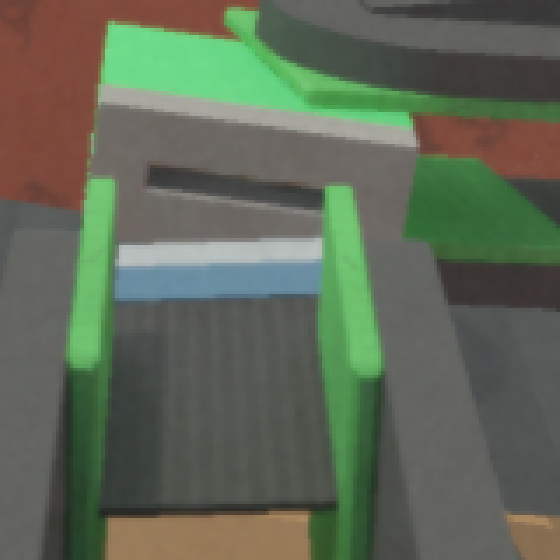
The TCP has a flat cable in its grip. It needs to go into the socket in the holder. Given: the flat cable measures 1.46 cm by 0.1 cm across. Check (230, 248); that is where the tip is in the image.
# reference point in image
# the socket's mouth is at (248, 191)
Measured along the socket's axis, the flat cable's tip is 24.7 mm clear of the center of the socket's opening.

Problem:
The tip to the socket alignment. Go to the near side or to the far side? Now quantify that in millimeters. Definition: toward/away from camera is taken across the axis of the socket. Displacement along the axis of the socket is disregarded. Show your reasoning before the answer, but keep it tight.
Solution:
Tip at (230, 248), socket at (248, 191)
Gap along the axis ≈ 24.7 mm
Pushed straight in, it lands at (225, 137)
Its miss has a component of 55.2 px to the near side
Scale that way ≈ 12.67 px/mm
Offset = 55.2 / 12.67 = 4.4 mm
So: 4.4 mm to the far side
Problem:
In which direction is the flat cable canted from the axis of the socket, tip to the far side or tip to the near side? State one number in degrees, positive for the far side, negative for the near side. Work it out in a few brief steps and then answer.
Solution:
If it were straight, the flat cable would be seen about 20° from end-on
It's seen about 20° from end-on
Its rear end leans 20 - 20 = 0°
So: 0
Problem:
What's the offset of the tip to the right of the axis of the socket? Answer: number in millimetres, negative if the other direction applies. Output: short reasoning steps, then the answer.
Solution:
Tip at (230, 248), socket at (248, 191)
Gap along the axis ≈ 24.7 mm
Pushed straight in, it lands at (225, 137)
Its miss has a component of 19.9 px left
Scale that way ≈ 13.31 px/mm
Offset = 19.9 / 13.31 = 1.5 mm
So: -1.5
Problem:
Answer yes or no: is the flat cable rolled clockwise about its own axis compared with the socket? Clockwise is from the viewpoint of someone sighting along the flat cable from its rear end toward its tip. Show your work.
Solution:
Across its tip, its midline runs from (119, 252) to (342, 245)
Matched to the socket, that would run from (120, 232) to (340, 264)
So it's rolled about 11° counterclockwise
So: No
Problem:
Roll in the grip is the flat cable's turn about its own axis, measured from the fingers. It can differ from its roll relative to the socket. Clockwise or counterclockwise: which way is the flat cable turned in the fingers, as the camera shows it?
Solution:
counterclockwise
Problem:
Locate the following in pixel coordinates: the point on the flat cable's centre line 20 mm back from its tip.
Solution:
(236, 365)
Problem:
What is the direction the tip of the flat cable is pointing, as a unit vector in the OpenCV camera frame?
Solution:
[0.00, -0.30, 0.96]
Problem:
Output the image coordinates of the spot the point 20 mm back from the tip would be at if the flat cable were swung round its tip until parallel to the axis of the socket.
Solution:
(236, 365)
